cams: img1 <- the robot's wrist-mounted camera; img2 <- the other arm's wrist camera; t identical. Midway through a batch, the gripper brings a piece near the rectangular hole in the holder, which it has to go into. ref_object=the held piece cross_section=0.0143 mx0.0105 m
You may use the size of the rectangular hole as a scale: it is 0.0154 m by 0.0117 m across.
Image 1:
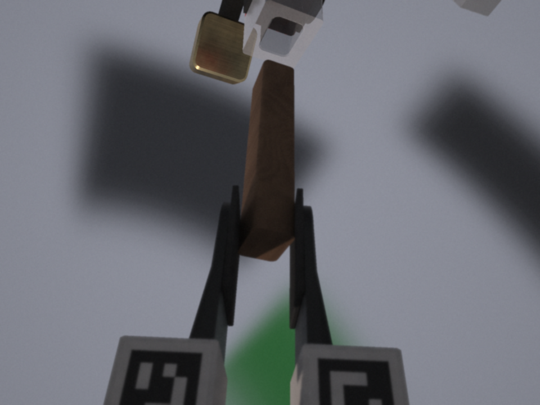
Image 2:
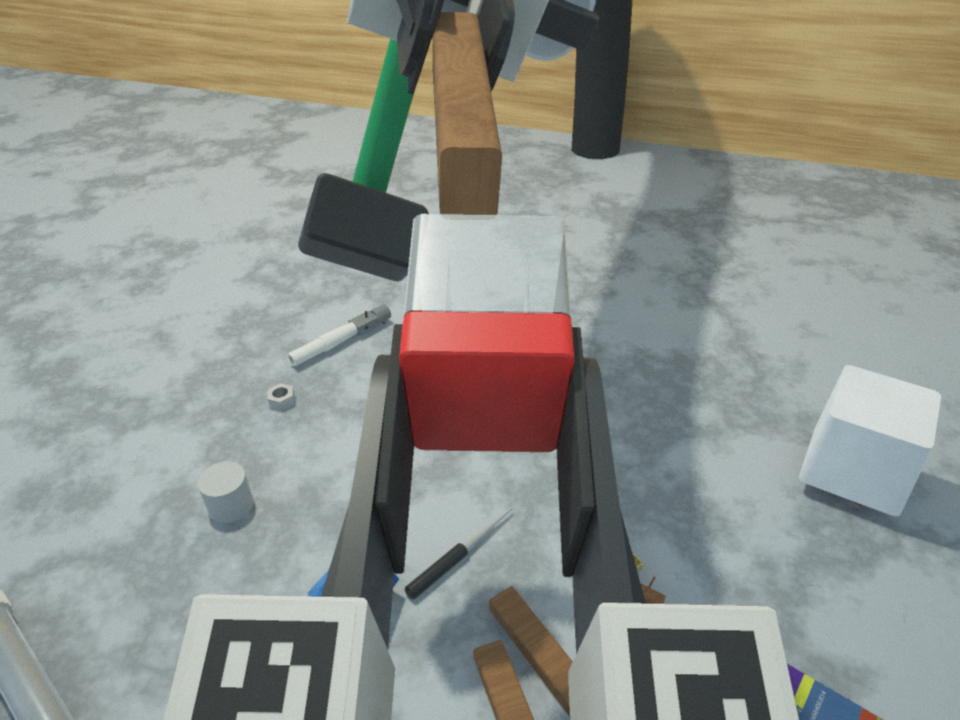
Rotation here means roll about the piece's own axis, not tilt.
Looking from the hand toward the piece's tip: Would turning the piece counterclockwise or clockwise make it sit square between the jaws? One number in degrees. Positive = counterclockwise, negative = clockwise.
+18

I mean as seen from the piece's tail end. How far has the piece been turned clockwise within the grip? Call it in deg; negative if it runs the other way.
+18

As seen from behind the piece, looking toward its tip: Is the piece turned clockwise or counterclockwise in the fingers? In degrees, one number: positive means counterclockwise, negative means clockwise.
-18
